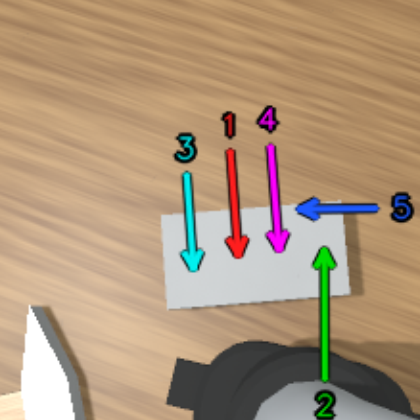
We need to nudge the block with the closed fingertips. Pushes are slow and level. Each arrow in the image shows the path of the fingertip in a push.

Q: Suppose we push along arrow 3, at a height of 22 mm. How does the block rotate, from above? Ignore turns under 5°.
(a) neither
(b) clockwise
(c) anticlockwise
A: c
